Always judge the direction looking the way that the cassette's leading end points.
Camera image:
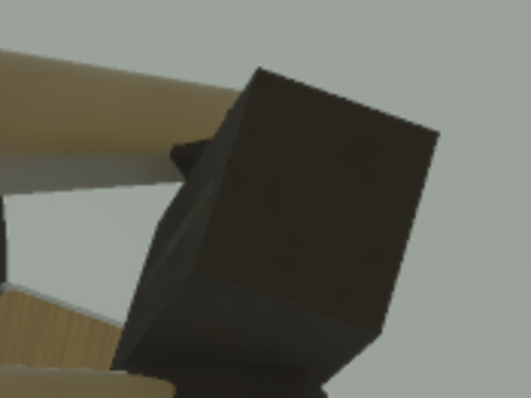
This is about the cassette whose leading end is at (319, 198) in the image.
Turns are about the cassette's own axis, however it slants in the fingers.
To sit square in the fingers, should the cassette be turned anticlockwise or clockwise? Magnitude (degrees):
7° clockwise
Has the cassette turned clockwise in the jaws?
No
